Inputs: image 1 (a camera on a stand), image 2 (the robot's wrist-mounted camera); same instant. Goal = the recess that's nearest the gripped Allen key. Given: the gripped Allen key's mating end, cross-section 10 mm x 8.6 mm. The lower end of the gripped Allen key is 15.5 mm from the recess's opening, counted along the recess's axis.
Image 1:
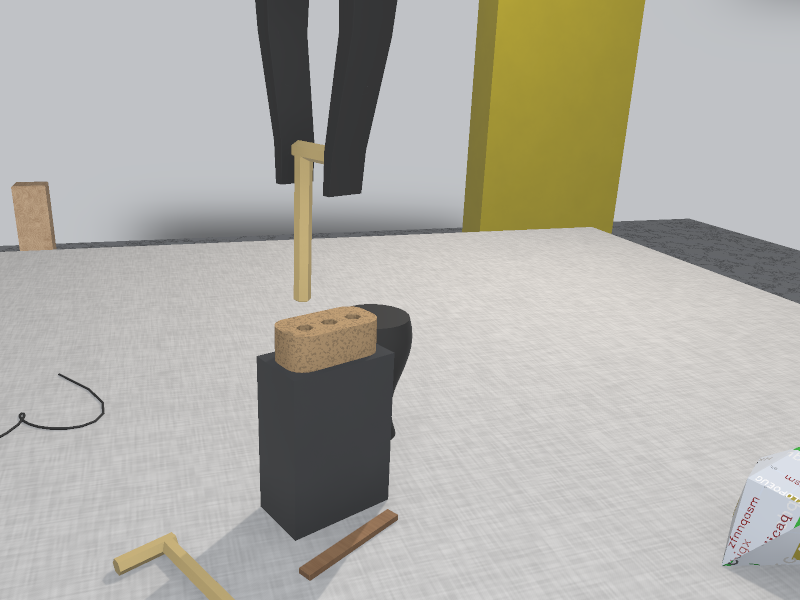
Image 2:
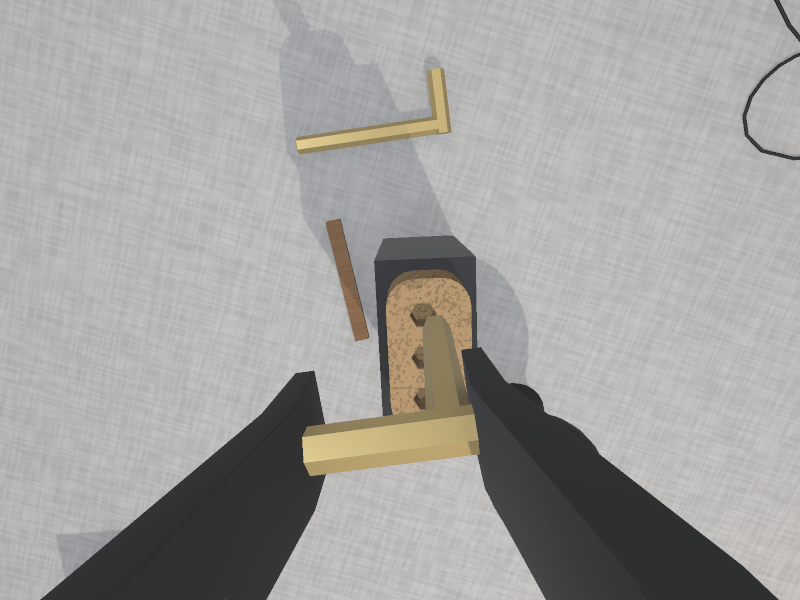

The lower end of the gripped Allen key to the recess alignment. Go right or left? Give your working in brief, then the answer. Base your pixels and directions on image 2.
Tip at (436, 327), recess at (423, 315)
Gap along the axis ≈ 15.5 mm
Pushed straight in, it lands at (433, 317)
Its miss has a component of 10.4 px right
Scale that way ≈ 2.6 px/mm
Offset = 10.4 / 2.6 = 4.0 mm
Final answer: Left

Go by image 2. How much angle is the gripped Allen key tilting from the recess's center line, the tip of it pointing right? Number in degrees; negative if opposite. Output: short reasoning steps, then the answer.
Tip at (436, 327)
50 mm back along its center line: (442, 374)
If it were straight, that would be at (446, 373)
The difference has a component of 4.0 px left
At about 3.75 px/mm, that's 4.0 / 3.75 = 1.1 mm
Its back end leans asin(1.1 / 50) = 1° that way, so its tip points right
Final answer: +1

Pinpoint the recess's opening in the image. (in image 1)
(304, 327)

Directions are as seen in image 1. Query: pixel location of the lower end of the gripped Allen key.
(302, 299)

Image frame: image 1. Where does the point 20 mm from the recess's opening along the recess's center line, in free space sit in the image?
(304, 294)

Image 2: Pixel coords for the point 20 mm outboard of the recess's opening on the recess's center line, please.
(425, 328)

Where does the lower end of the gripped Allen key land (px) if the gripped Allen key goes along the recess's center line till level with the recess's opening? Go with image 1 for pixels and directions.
(302, 325)
